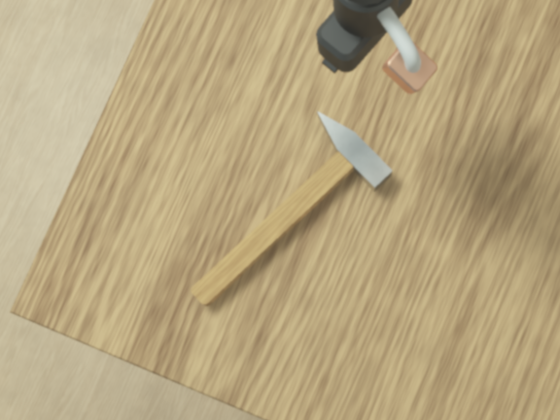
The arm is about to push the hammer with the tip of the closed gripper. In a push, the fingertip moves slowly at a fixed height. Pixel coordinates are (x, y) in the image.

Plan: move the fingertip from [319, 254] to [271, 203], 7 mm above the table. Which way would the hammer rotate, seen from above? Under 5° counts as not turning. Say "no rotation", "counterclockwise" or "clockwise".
clockwise
